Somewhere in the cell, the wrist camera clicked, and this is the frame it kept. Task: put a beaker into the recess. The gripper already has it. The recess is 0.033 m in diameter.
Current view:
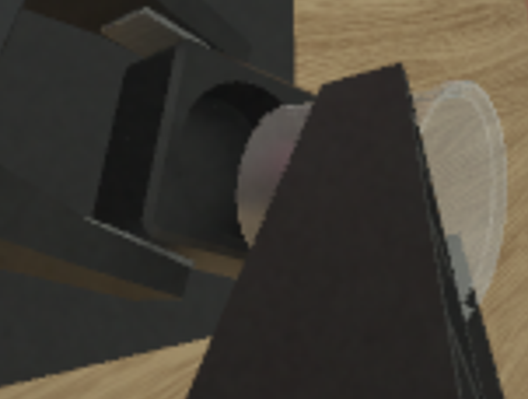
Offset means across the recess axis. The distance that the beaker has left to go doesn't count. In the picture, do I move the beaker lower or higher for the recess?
Move it higher in the picture.
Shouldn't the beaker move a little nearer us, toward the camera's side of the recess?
No
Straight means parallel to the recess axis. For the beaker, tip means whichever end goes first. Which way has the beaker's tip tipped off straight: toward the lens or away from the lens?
Toward the lens, by 12°.
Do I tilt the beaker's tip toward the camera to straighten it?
No.
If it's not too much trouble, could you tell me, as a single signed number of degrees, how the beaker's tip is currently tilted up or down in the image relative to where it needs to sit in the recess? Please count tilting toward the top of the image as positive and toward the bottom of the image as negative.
+15°
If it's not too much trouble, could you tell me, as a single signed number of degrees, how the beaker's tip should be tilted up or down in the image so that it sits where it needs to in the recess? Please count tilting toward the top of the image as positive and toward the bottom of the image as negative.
-15°
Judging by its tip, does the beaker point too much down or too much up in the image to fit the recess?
up
